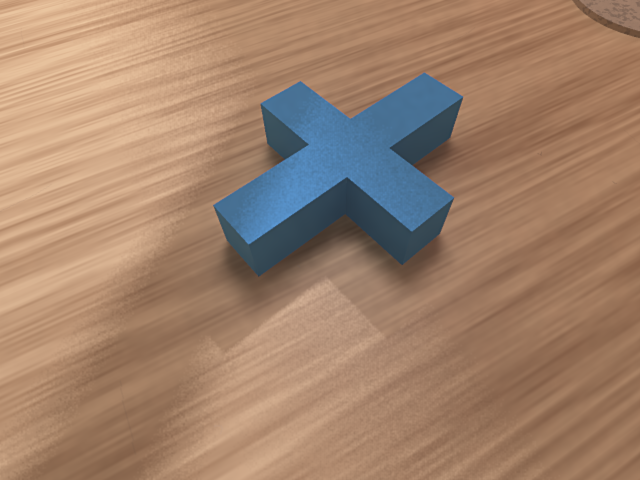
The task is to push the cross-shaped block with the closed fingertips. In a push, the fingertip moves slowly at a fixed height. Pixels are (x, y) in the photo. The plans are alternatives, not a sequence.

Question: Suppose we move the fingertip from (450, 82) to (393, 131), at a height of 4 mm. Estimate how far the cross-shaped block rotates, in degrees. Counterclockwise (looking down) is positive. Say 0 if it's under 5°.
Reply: 0

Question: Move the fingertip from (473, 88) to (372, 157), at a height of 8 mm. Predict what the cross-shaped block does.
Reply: It slides along with almost no turn.
